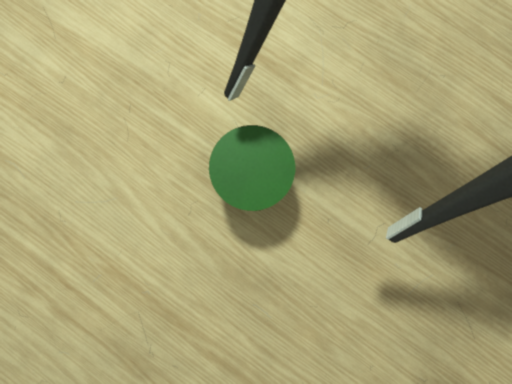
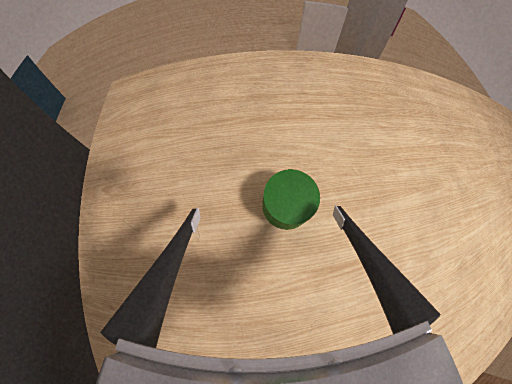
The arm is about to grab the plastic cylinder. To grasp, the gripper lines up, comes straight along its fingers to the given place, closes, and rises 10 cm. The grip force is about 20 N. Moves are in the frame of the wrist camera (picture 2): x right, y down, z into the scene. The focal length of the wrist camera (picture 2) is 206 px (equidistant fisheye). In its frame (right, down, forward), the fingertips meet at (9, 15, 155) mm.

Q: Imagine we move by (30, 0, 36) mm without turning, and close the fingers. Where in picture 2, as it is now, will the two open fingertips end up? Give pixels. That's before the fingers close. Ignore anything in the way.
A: (241, 209) and (347, 206)

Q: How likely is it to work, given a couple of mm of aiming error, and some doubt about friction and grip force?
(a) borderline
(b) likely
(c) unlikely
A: b

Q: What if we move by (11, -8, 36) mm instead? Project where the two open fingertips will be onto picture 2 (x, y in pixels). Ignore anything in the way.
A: (221, 200) and (330, 198)

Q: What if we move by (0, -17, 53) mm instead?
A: (213, 191) and (315, 189)

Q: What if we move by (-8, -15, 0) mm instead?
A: (190, 192) and (324, 190)
